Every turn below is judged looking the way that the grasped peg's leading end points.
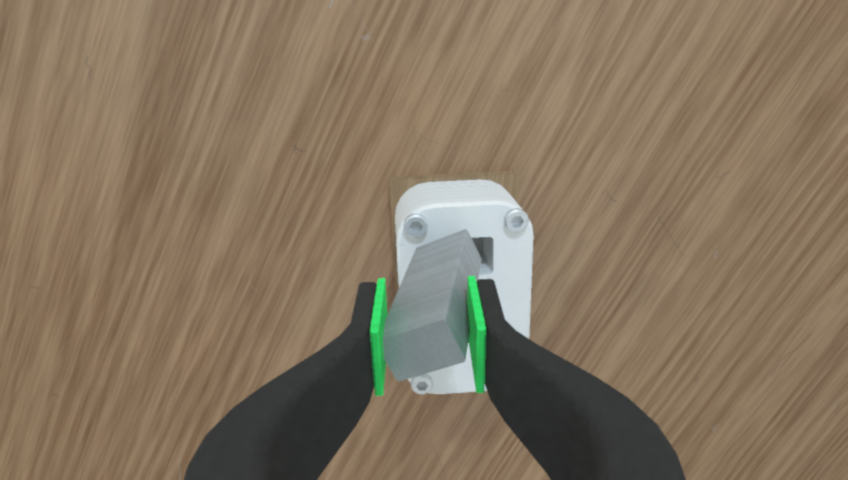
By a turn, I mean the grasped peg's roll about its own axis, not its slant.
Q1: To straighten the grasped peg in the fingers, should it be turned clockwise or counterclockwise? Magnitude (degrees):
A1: 25 degrees clockwise
